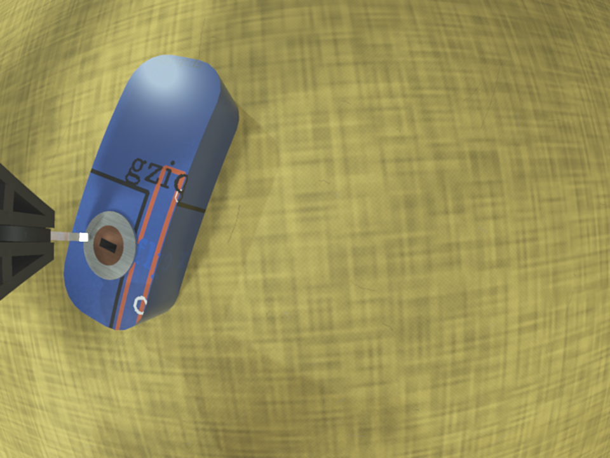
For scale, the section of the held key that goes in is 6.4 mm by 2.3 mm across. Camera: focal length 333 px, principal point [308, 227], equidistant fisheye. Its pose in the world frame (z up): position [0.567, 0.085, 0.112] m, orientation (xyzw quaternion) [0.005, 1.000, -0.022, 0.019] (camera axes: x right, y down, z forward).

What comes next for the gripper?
Tilt the held key's tail end 2 degrees nearer to the camera, pivoting on its tip. Twist it 19 degrees clockwise, as seen from its tail end. Move the held key 2 mm toward the bottom of the picture and 9 mm nearer to the camera. Then push it straight in.
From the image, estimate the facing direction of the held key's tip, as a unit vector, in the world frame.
[-0.04, 0.01, -1.00]
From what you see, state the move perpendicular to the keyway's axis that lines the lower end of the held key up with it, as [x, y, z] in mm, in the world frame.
[-8.7, 2.4, 0.0]
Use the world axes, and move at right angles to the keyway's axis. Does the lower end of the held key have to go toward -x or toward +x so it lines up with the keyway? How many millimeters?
-x, 9 mm
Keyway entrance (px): [108, 245]
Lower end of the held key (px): [87, 237]
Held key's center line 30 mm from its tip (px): [14, 233]
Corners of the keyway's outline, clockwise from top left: [101, 237], [117, 245], [114, 253], [99, 245]
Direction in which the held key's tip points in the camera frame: [0.08, 0.05, 1.00]
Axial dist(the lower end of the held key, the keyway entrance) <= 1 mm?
Yes
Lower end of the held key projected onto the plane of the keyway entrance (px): [87, 237]
